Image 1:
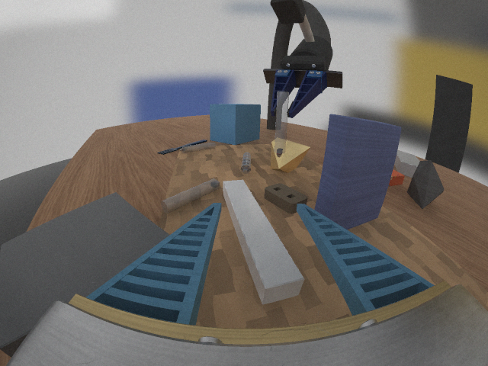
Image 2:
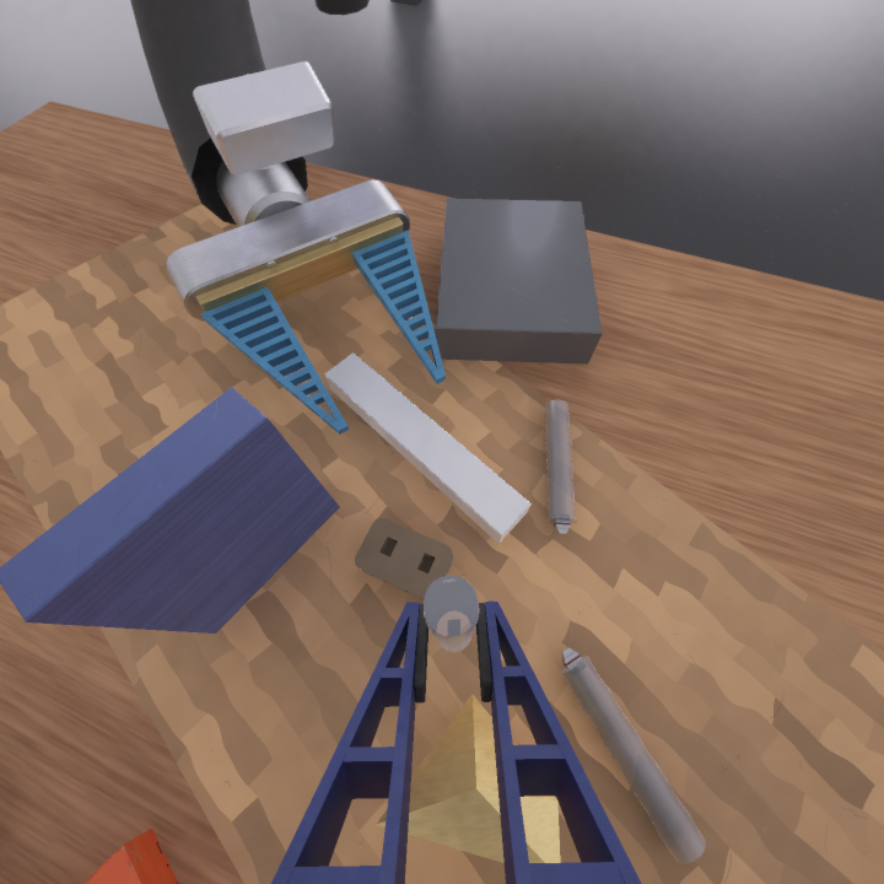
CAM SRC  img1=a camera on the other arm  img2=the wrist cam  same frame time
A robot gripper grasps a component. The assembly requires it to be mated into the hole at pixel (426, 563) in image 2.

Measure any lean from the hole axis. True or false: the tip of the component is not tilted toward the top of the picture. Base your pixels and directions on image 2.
True
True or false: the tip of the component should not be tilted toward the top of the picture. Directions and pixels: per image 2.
False
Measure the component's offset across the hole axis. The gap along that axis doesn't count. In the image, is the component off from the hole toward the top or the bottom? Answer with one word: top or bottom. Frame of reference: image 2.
bottom
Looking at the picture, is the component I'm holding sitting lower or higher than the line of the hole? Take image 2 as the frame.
lower
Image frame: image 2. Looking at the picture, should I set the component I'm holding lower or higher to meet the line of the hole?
higher
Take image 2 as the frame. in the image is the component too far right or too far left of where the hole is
too far right
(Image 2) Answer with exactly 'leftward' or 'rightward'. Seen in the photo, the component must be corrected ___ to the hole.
leftward
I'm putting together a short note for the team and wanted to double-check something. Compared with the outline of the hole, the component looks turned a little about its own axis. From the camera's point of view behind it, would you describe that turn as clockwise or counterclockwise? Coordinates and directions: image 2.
Counterclockwise
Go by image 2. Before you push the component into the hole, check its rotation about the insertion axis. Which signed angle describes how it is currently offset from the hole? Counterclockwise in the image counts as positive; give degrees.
+24°
